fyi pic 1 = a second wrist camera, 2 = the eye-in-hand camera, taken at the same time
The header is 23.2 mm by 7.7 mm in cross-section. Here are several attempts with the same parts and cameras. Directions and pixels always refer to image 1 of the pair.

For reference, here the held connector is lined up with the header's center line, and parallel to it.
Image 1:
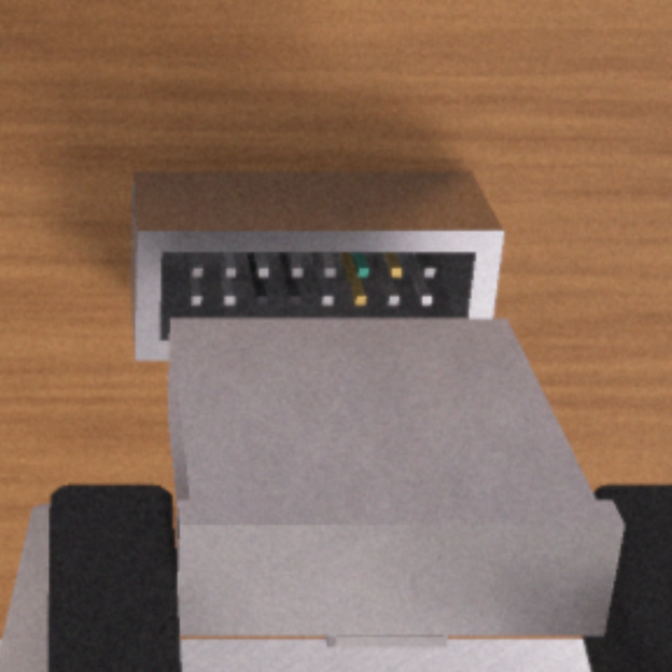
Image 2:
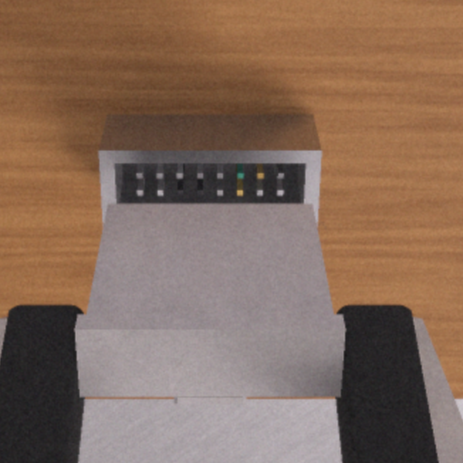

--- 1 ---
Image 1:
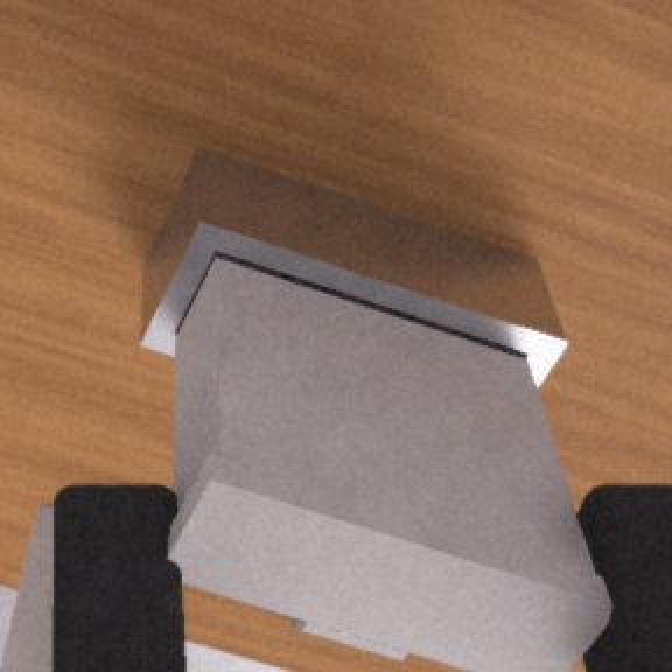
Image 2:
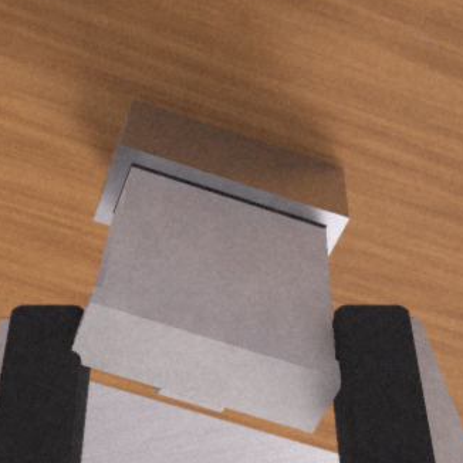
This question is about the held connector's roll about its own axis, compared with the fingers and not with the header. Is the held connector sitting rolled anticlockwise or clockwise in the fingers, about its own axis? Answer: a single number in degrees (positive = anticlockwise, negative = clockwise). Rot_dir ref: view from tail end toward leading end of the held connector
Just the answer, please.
-19

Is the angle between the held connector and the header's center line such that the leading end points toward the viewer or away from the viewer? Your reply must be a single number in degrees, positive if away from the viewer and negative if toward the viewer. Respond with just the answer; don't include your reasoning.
0

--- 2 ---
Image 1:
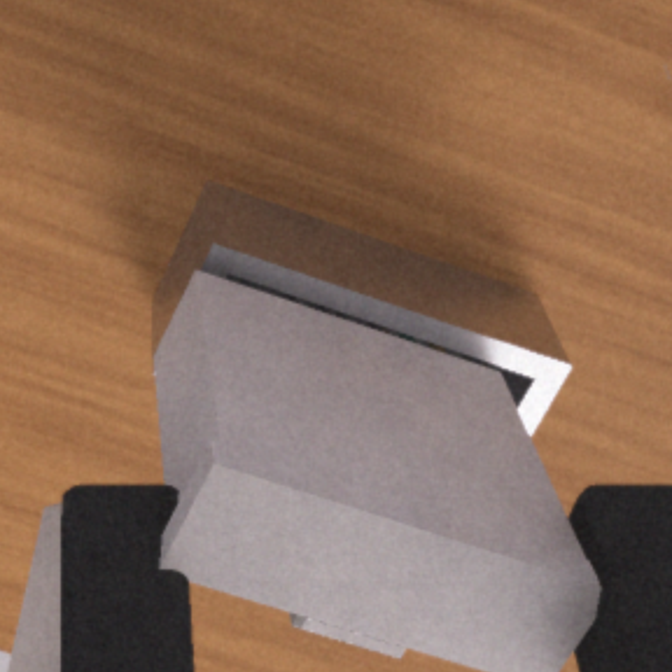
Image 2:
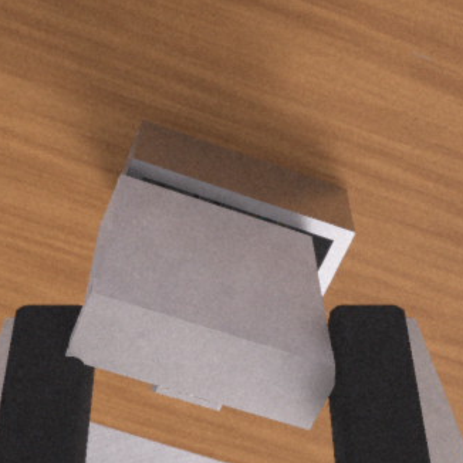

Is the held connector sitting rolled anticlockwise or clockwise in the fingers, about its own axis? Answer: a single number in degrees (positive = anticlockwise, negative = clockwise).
-21

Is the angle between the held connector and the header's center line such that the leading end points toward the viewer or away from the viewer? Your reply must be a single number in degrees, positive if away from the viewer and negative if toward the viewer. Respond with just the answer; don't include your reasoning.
-1

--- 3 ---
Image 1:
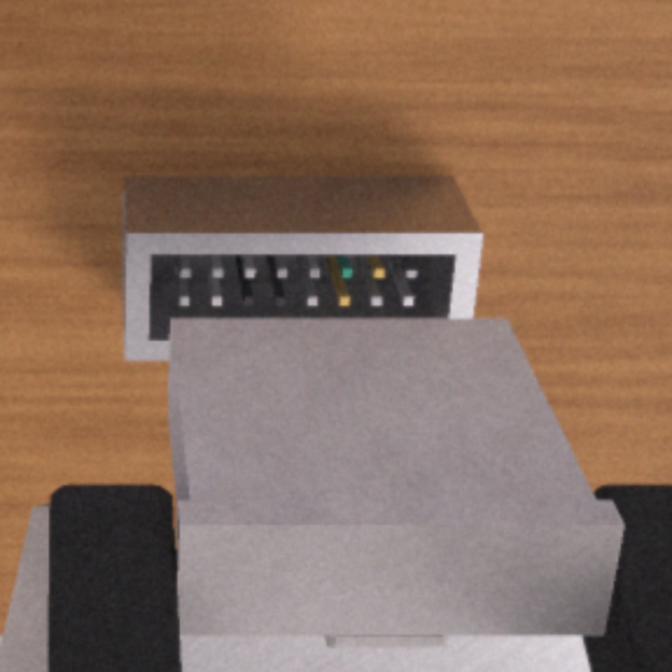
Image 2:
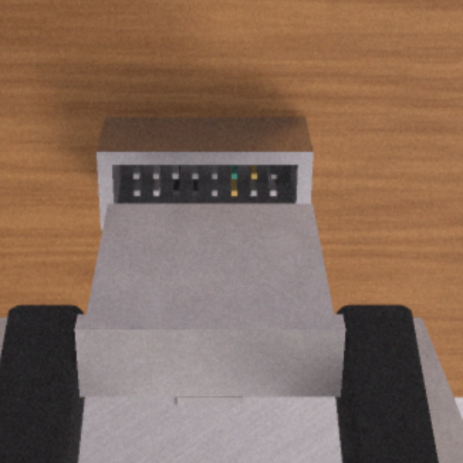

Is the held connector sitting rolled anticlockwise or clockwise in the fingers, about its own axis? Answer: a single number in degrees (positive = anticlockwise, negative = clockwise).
0

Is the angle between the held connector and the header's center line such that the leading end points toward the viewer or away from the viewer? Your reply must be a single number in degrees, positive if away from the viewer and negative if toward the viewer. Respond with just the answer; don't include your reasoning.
0
